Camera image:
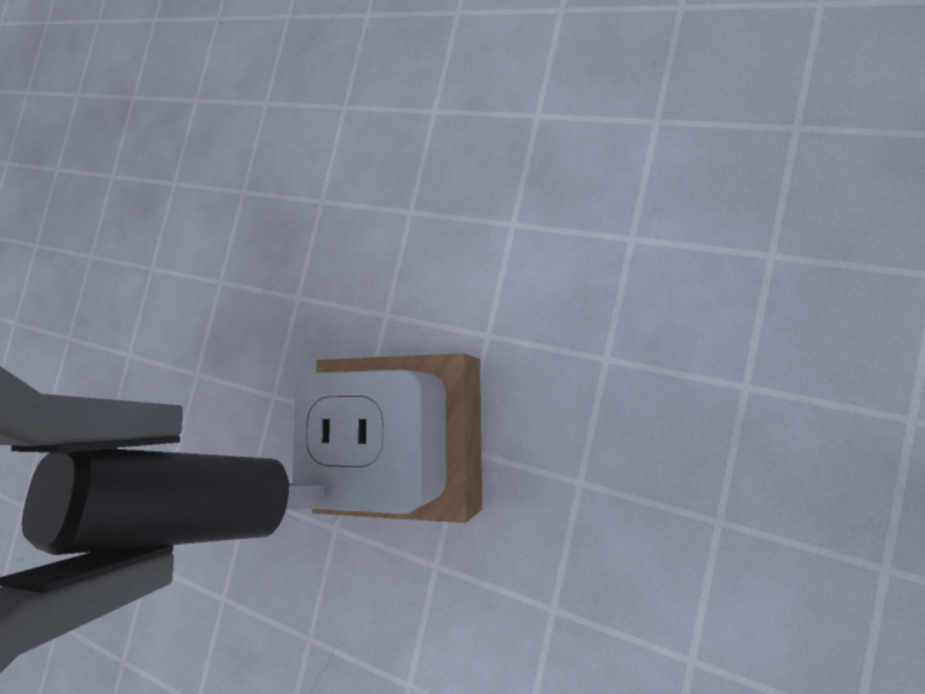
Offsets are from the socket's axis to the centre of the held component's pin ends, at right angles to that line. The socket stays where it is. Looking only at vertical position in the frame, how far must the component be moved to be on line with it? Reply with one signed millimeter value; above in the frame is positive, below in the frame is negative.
+17 mm

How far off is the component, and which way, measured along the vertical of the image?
17 mm toward the bottom

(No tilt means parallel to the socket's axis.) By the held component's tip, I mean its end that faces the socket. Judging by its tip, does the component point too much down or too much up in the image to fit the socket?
down

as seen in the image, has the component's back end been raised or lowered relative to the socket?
it's been raised.

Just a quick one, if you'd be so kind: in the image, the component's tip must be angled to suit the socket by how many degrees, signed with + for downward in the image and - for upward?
-11°

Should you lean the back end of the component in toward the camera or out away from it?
toward

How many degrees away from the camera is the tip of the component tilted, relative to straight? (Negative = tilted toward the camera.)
-15°

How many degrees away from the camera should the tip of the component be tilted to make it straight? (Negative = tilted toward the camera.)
15°

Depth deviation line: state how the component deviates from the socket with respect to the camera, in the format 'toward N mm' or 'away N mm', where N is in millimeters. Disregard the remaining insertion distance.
away 13 mm

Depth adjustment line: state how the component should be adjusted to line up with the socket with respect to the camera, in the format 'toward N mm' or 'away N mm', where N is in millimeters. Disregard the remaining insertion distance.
toward 13 mm

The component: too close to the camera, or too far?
Too far
